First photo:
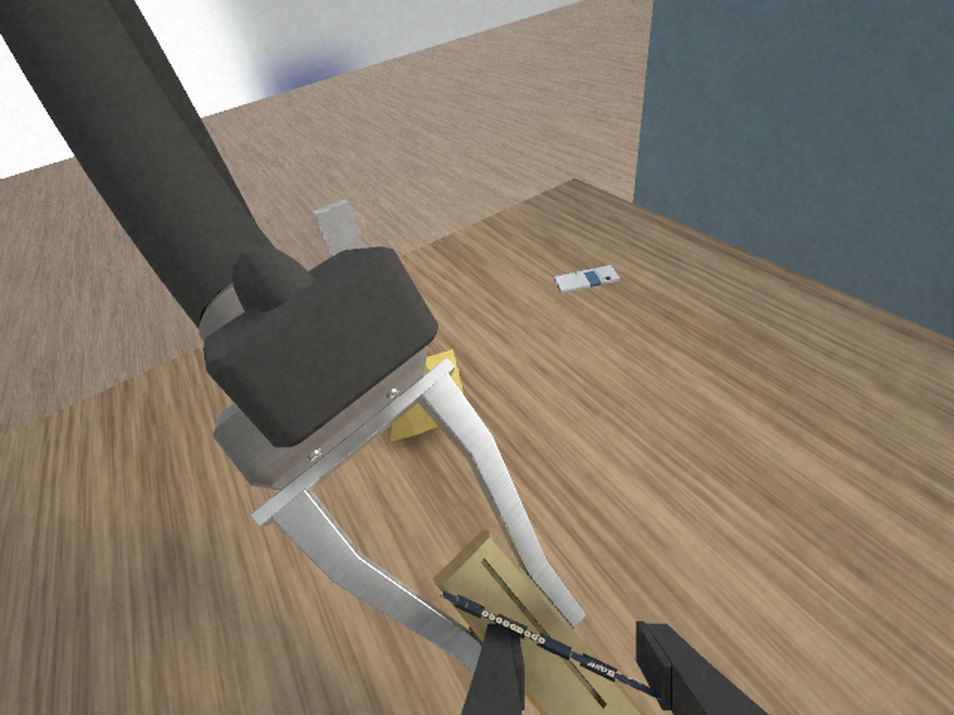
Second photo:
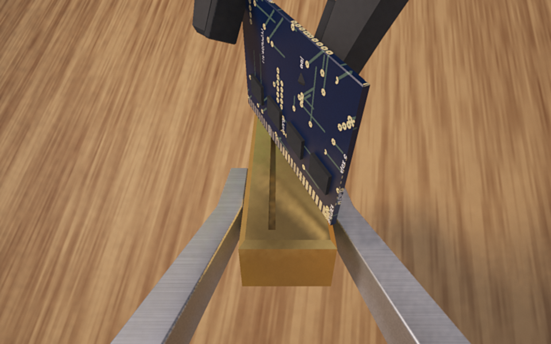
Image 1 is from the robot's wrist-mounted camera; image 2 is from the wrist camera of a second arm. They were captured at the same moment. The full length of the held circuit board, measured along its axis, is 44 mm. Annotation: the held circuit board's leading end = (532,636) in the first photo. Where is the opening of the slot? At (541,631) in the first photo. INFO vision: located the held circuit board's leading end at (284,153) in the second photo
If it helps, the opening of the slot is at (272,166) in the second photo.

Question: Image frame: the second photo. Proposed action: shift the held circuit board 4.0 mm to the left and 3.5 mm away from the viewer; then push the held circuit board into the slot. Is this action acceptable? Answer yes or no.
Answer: No. Swing the held circuit board's rear end 12° away from the viewer, pivoting on its leading end. Turn it 25° clockwise, as seen from its rear end. Then make that move, and slide it straight in.

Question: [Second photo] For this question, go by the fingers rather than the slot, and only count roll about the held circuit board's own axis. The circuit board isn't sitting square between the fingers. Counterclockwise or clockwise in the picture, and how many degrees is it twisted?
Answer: Clockwise, 23°

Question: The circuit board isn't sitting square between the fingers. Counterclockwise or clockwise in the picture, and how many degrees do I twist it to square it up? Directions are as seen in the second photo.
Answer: Counterclockwise, 23°
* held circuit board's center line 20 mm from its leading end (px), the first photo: (540,640)
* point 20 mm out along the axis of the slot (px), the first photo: (559,644)
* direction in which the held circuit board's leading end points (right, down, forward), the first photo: [0.00, 0.48, 0.88]
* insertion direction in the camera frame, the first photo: [-0.14, 0.34, 0.93]
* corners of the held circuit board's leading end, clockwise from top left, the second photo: (249,105), (253,104), (333,221), (328,223)
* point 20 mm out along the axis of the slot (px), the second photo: (272,114)
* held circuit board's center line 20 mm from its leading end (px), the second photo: (285,103)
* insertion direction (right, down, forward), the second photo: [0.00, 0.80, 0.60]
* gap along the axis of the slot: 7.6 mm
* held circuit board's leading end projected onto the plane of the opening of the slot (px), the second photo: (284,172)
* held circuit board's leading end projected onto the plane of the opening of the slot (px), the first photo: (527,631)
